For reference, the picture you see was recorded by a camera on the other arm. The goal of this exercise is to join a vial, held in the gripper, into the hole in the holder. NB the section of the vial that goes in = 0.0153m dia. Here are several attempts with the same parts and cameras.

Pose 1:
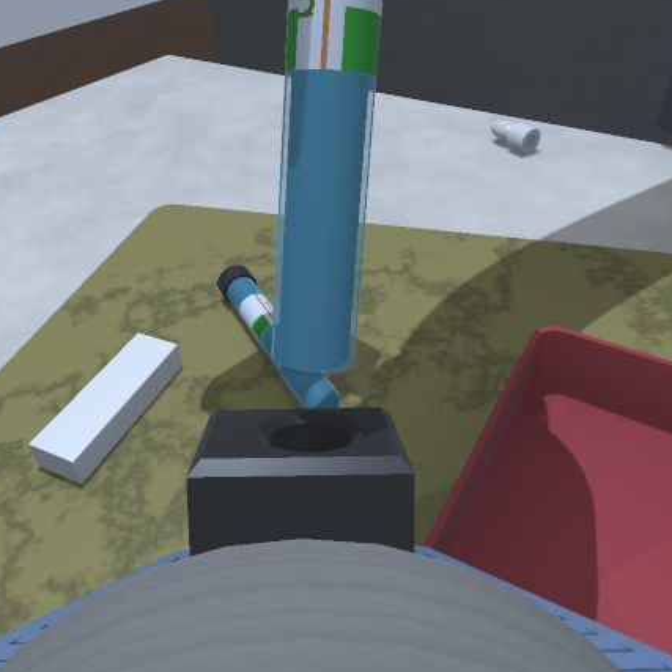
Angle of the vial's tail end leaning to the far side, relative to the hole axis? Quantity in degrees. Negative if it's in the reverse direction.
-4
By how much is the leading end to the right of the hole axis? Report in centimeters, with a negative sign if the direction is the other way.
0.1
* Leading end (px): (312, 362)
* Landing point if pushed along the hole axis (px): (313, 440)

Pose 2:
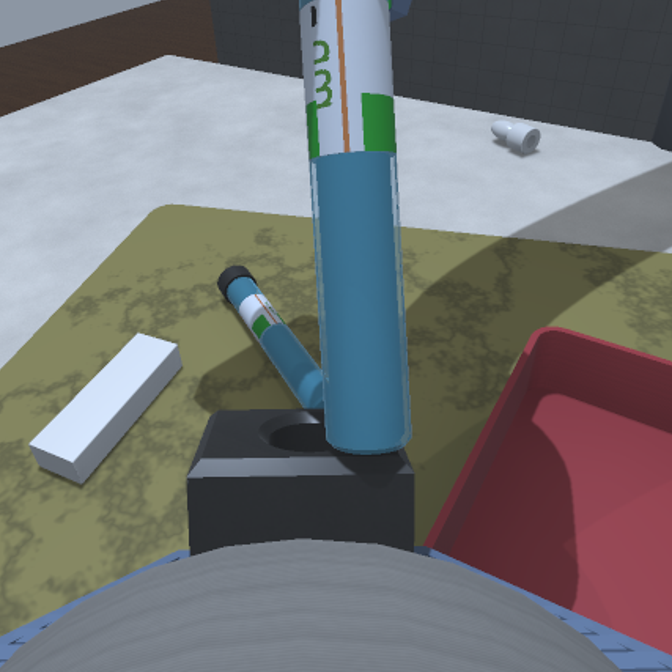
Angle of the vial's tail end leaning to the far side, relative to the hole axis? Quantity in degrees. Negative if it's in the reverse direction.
5
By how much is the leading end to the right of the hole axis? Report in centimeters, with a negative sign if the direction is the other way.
1.1
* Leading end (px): (368, 441)
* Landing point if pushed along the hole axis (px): (368, 448)

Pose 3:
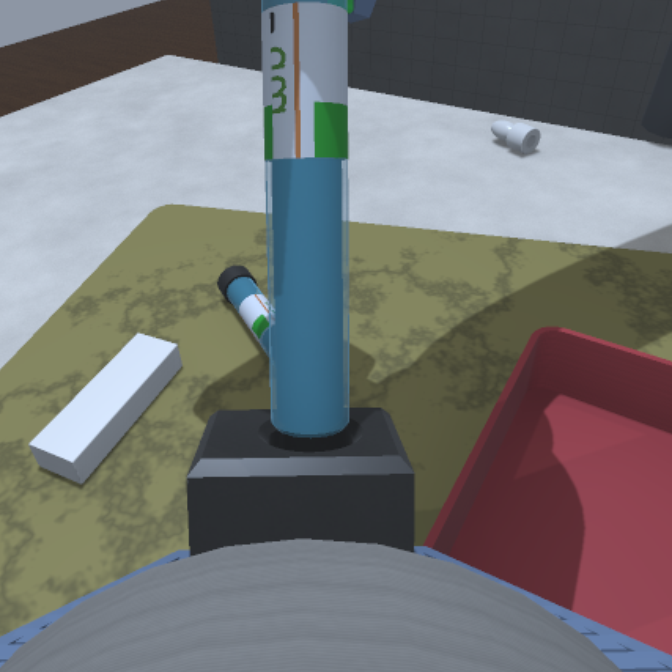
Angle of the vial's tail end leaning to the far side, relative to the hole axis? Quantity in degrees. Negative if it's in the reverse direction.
0
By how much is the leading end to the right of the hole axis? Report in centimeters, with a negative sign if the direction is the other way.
0.0
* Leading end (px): (310, 423)
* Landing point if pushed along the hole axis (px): (310, 430)

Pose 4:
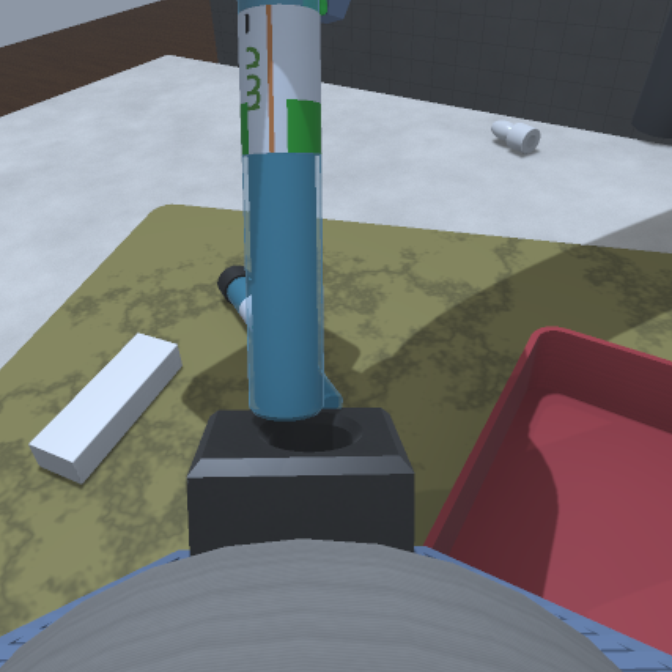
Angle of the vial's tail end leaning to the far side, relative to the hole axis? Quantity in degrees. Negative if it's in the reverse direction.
0
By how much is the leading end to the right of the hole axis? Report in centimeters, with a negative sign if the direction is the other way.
-0.5
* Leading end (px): (286, 408)
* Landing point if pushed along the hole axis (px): (287, 420)

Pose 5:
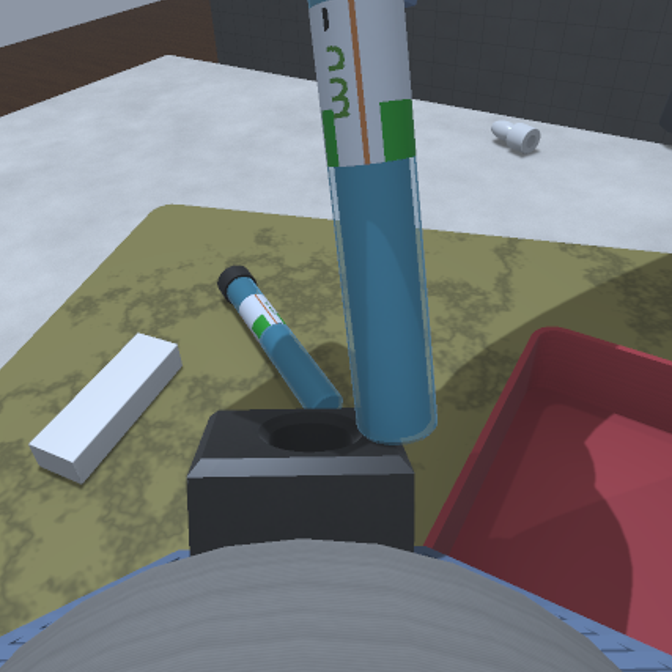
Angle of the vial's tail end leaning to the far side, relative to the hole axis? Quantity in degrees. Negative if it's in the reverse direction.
-6
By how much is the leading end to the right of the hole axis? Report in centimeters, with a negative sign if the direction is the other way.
1.7
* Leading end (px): (397, 426)
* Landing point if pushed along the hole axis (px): (397, 432)

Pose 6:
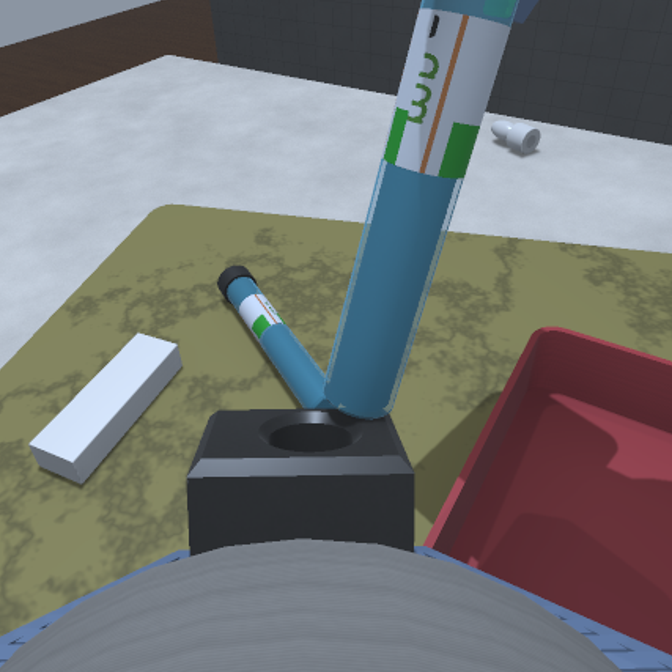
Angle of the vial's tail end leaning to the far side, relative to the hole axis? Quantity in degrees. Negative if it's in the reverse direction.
-13
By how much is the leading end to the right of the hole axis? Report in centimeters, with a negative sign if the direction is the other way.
0.9
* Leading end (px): (356, 399)
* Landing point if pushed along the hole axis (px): (357, 410)

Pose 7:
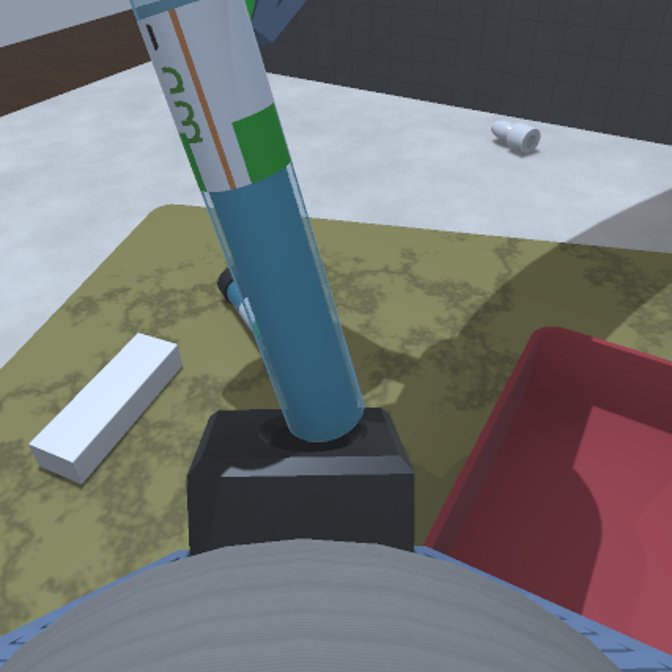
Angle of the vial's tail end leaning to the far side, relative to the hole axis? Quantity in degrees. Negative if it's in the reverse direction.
-19
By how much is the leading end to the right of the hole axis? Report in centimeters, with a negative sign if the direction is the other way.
0.3
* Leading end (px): (326, 416)
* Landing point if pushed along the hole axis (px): (326, 431)
